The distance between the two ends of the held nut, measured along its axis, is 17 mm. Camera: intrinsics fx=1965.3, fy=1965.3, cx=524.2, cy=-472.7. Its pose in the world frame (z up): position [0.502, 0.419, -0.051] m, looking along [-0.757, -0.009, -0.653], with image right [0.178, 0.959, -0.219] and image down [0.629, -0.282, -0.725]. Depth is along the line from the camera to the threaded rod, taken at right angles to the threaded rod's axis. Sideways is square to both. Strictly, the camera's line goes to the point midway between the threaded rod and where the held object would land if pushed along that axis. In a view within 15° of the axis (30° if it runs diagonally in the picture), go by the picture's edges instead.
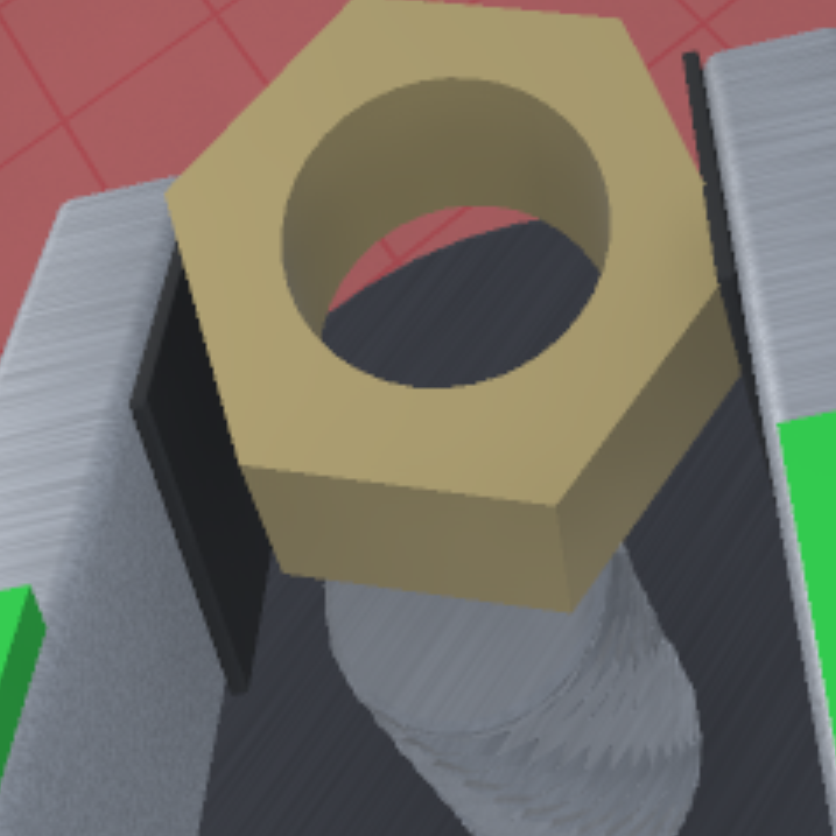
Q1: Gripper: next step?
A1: Tilt the held nut's upper end 7 degrees left and 5 degrees farther from the camera, pivoting on its bottom. Move the held nut 7.4 mm left and 10.4 mm closer to the camera. Then guide it straight on.

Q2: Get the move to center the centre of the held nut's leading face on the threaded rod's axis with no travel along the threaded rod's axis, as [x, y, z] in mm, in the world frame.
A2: [12.3, -3.4, 0.0]

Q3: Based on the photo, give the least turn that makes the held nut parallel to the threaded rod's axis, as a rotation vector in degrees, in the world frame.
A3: [8, -2, 0]

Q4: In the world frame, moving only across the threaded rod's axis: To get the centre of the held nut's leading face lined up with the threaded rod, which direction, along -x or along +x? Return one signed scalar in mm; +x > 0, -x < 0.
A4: 12.3

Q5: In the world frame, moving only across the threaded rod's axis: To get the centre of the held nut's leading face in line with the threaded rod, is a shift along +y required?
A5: no

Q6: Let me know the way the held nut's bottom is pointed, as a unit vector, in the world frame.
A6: [-0.04, -0.15, -0.99]
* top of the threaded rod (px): (463, 565)
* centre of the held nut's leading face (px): (469, 346)
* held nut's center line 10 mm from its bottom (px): (455, 276)
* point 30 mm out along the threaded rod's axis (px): (333, 359)
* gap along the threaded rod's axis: 3.9 mm
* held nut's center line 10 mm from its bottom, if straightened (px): (433, 277)
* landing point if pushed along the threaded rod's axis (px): (482, 371)
